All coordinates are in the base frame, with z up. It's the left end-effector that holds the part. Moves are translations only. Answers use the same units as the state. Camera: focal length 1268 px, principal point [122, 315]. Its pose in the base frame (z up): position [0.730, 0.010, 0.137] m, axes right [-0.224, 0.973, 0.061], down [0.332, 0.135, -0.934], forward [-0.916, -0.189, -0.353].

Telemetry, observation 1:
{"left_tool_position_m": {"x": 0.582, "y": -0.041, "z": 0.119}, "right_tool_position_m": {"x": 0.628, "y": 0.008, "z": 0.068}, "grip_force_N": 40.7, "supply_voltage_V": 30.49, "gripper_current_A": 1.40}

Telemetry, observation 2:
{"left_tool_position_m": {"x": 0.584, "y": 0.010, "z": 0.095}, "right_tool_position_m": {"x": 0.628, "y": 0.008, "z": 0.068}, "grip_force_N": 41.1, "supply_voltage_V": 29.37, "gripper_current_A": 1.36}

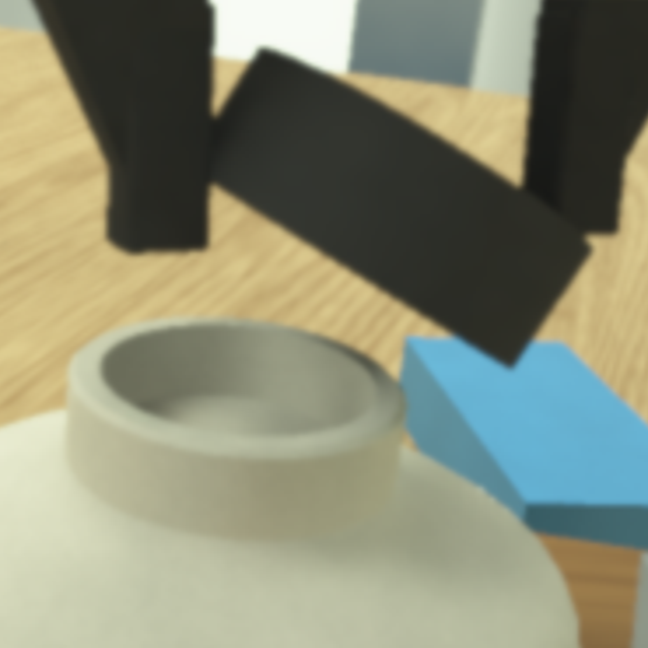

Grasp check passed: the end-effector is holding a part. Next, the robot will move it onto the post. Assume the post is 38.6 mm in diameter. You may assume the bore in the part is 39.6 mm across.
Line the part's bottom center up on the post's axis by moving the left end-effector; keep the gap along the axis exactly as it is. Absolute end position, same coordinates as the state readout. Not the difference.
{"x": 0.594, "y": 0.000, "z": 0.095}

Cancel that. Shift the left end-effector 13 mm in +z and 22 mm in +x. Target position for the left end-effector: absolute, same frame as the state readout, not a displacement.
{"x": 0.606, "y": 0.010, "z": 0.108}
